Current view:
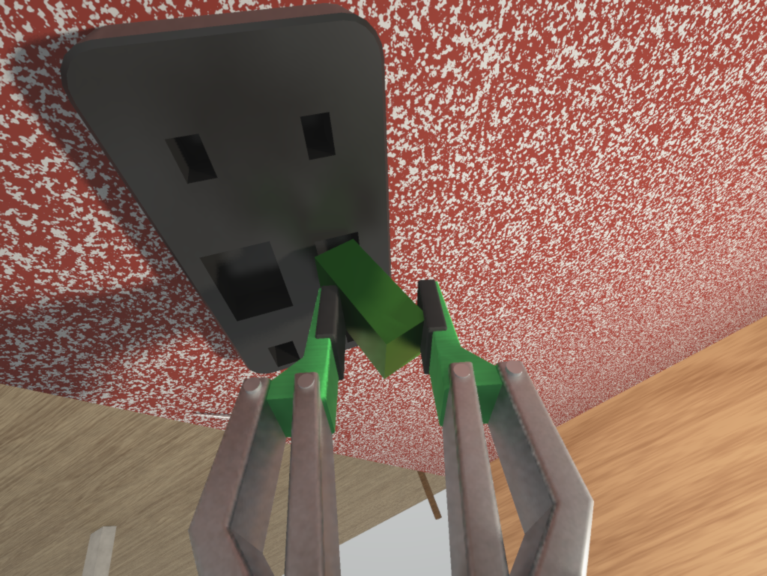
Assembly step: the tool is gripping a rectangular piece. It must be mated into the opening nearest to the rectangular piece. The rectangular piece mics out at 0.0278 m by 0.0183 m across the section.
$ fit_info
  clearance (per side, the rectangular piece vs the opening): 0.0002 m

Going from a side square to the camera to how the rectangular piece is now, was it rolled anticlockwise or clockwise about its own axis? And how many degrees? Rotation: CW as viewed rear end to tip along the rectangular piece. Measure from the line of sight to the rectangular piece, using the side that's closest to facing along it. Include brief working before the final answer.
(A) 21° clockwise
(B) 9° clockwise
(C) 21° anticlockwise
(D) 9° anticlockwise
Across its tip, its midline runs from (318, 279) to (354, 261)
Square to the camera, that would run from (321, 284) to (353, 257)
So it's rolled about 21° clockwise
Answer: A

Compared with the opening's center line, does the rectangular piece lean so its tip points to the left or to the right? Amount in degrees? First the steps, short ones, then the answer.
Tip at (337, 270)
30 mm back along its center line: (377, 317)
If it were straight, that would be at (355, 321)
The difference has a component of 21.7 px to the right
At about 2.59 px/mm, that's 21.7 / 2.59 = 8.4 mm
Its rear end leans asin(8.4 / 30) = 16° that way, so its tip points to the left
Answer: left, 16°

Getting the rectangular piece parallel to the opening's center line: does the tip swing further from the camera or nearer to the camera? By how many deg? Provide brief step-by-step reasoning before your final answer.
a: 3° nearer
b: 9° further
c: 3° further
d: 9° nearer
If it were straight, the rectangular piece would be seen about 44° from end-on
It's seen about 53° from end-on
Its rear end leans 53 - 44 = 9° further from the camera, so its tip points nearer to the camera
Answer: b

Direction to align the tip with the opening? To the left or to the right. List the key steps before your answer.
Tip at (337, 270), opening at (341, 261)
Gap along the axis ≈ 5.1 mm
Pushed straight in, it lands at (334, 263)
Its miss has a component of 6.8 px to the left
Scale that way ≈ 2.24 px/mm
Offset = 6.8 / 2.24 = 3.0 mm
Answer: right

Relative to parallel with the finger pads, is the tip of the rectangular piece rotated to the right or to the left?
left

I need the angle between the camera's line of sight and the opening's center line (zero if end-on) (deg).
42°
